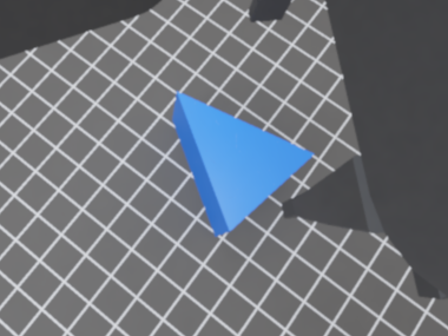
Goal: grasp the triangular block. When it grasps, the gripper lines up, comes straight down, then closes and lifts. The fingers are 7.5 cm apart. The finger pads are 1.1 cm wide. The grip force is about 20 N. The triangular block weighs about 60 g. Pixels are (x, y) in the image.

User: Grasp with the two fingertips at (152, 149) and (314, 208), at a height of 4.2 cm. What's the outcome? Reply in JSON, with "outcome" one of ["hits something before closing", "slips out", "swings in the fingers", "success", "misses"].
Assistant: {"outcome": "misses"}
